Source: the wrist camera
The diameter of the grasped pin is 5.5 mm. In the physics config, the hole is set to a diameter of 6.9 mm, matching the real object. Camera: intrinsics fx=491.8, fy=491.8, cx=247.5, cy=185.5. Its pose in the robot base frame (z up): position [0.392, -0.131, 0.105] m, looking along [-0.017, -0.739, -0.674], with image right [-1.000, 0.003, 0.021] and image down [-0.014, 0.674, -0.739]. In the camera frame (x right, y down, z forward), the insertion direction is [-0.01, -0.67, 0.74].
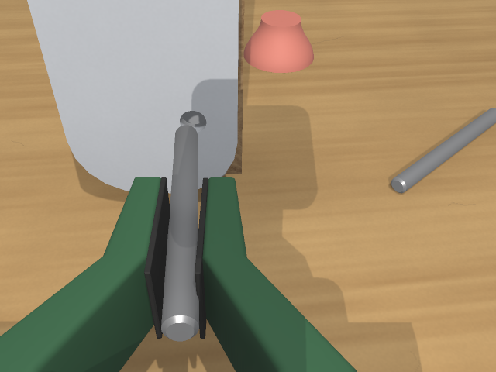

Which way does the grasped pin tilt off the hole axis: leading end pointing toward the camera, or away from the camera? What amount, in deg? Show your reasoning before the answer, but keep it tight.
Leading end at (186, 133)
50 mm back along its center line: (181, 275)
If it were straight, that would be at (162, 305)
The difference has a component of 28.2 px toward the camera
At about 3.5 px/mm, that's 28.2 / 3.5 = 8.1 mm
Its rear end leans asin(8.1 / 50) = 9° that way, so its leading end points away from the camera
Answer: away, 9°
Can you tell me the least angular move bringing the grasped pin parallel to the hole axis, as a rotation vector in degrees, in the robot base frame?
[-9, 0, -4]
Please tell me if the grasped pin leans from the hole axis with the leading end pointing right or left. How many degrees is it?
left, 3°
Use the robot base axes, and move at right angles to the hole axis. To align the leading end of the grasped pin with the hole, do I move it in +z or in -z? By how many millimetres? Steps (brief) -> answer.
Move right ≈ 1.3 mm, along [-0.99, -0.01, -0.16]
Move away from the camera ≈ 0.1 mm, along [0.16, 0.00, -0.99]
z: 1.3 × -0.16 + 0.1 × -0.99 = -0.3 mm
Answer: -z, 0.3 mm
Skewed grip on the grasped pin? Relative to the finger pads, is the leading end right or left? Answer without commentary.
left
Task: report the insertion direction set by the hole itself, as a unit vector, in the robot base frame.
[0.01, -1.00, 0.00]
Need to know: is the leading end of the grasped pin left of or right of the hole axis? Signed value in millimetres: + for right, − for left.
-1.3
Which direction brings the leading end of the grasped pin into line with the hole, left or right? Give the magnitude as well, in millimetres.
right, 1.3 mm
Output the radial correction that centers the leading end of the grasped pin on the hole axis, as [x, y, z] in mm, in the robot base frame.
[-1.3, 0.0, -0.3]
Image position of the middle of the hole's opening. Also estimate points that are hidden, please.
(193, 121)
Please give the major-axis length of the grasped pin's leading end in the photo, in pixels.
16 px
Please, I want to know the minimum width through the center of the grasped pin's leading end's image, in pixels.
14 px
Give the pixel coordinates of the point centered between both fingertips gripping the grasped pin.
(187, 212)
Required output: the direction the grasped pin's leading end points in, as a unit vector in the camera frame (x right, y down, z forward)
[-0.09, -0.55, 0.83]
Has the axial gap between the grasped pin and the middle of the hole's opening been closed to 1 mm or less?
no
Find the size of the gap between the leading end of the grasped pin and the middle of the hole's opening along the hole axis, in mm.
5.5 mm
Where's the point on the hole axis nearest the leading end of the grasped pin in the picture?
(191, 134)
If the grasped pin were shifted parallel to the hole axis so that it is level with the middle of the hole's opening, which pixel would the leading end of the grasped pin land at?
(188, 120)
